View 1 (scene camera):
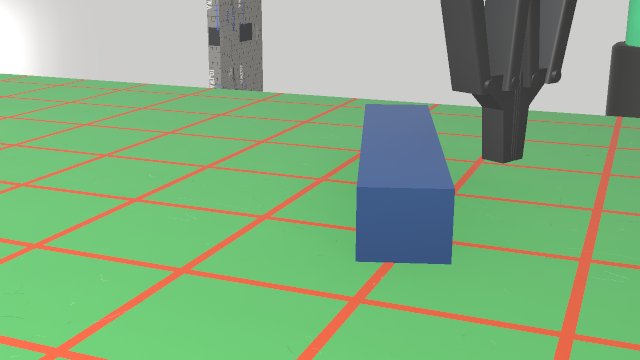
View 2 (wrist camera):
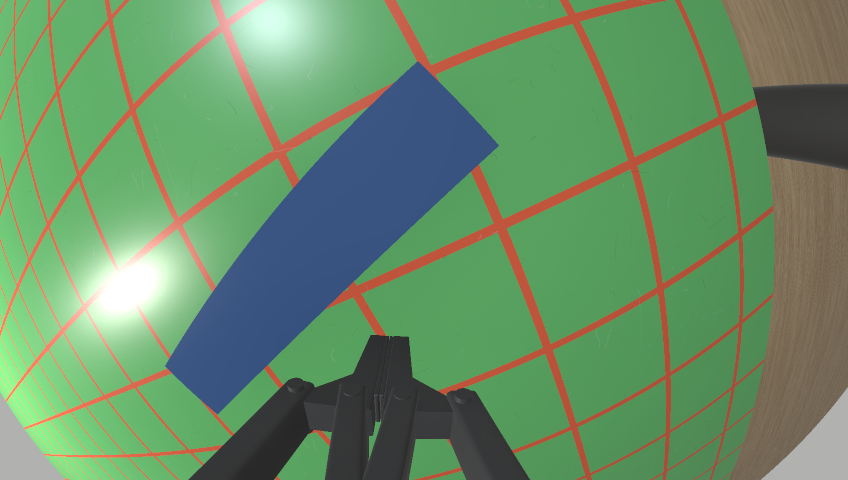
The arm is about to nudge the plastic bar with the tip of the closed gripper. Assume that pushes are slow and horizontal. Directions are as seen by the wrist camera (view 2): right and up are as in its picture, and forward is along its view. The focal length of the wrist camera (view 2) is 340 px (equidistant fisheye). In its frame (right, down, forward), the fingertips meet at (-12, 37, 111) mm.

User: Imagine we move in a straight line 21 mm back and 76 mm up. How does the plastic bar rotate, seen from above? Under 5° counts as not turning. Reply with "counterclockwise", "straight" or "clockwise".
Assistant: counterclockwise

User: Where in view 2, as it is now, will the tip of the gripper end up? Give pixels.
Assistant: (382, 99)

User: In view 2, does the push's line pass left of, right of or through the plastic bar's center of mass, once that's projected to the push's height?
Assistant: Right of it

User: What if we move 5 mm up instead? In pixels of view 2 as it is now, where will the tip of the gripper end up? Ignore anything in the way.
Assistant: (389, 334)

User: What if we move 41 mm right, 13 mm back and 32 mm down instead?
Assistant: (510, 445)
